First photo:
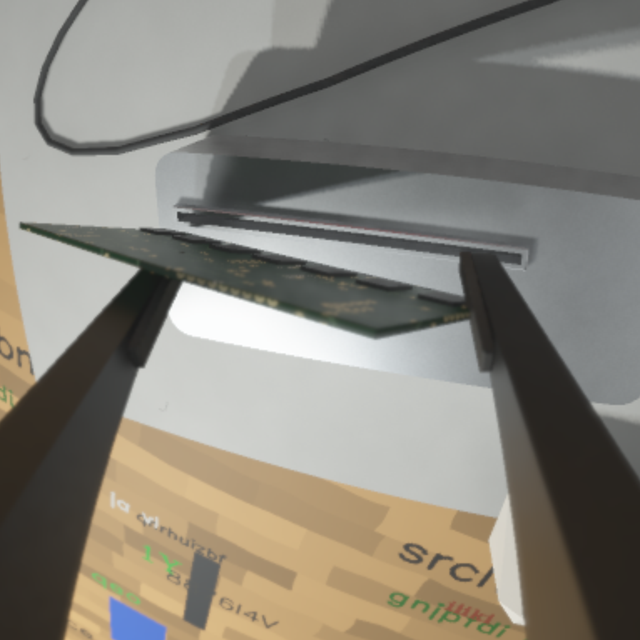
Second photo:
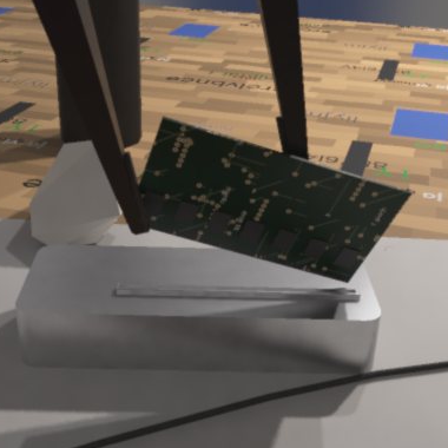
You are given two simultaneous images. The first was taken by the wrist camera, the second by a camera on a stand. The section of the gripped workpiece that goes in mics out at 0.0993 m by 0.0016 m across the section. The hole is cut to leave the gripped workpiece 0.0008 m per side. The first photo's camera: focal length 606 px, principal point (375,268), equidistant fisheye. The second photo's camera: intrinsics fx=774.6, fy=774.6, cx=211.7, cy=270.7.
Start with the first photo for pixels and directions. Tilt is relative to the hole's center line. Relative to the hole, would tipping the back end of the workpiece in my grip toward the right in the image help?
Yes
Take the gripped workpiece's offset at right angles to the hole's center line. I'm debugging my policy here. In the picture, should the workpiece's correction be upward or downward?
Upward
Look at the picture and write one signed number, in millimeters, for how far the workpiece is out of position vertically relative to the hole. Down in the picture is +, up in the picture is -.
+2.3 mm
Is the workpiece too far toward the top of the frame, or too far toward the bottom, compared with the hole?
Too far toward the bottom
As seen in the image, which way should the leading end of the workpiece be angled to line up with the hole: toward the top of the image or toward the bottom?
top
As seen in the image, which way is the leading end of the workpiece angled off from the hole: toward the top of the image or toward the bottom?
bottom
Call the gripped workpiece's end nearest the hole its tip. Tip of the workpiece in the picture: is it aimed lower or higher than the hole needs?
lower
